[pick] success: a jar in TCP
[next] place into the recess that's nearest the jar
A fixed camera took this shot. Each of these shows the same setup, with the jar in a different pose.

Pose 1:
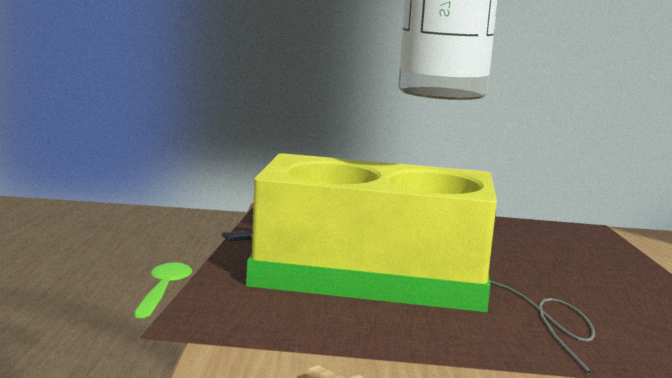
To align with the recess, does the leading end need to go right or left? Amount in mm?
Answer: Right, 0.5 mm
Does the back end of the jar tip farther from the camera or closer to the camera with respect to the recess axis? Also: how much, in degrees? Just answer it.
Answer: 0 degrees

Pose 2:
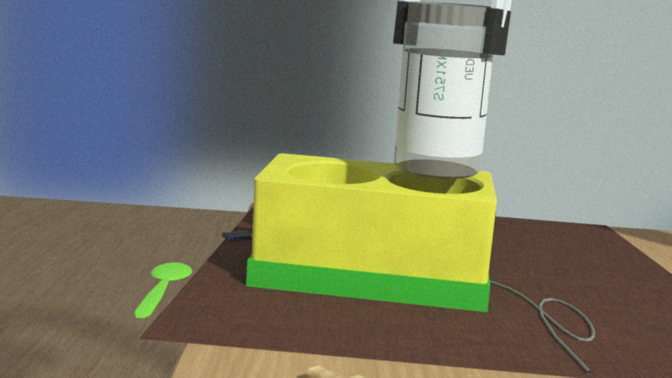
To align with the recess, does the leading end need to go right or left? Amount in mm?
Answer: Left, 0.4 mm
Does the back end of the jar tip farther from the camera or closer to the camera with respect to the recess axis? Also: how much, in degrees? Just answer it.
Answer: 0 degrees

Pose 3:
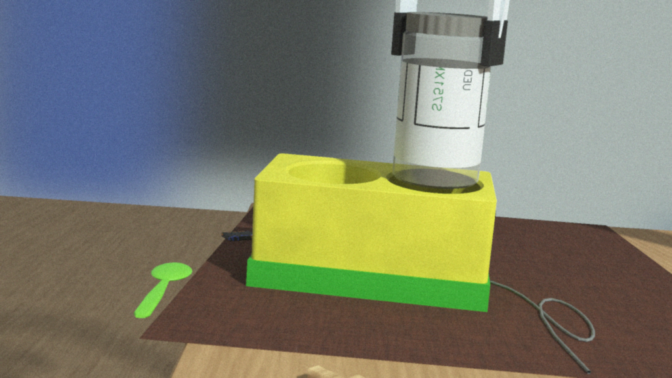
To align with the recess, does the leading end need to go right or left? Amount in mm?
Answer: 0.0 mm
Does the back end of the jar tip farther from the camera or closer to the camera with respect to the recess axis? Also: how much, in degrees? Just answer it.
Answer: 0 degrees

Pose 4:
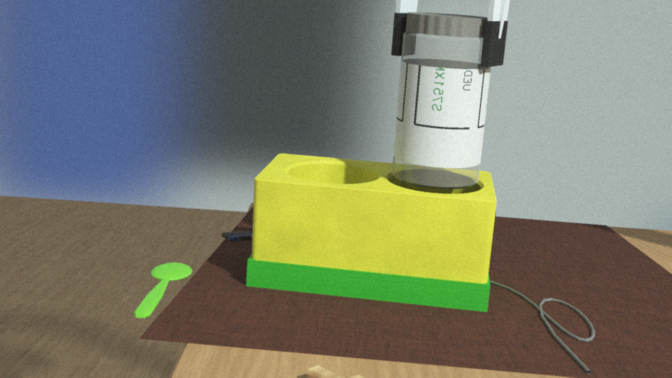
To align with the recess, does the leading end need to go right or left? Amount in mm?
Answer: Right, 0.2 mm
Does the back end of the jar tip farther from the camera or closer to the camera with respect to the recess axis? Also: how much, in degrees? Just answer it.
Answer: 0 degrees
